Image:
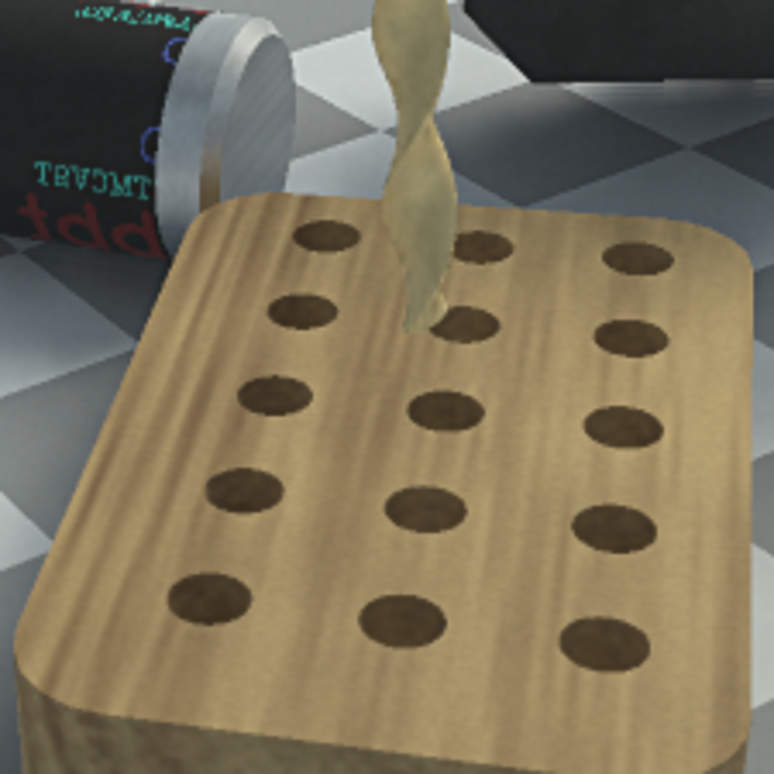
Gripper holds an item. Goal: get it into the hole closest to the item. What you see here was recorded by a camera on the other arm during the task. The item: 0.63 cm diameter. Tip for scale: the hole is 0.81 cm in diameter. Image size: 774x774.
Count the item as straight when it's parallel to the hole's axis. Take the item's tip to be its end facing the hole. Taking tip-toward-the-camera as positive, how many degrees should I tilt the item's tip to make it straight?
-2.3 degrees

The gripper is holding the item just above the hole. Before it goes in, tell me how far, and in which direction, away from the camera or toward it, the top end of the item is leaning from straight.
2.3 degrees, away from the camera

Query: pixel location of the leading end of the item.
[424, 317]

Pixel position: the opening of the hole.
[402, 621]

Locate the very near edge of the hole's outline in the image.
[401, 648]

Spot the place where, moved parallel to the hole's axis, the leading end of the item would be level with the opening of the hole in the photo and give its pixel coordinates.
[414, 616]

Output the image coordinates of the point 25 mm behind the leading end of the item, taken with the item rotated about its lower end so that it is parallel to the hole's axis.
[434, 45]
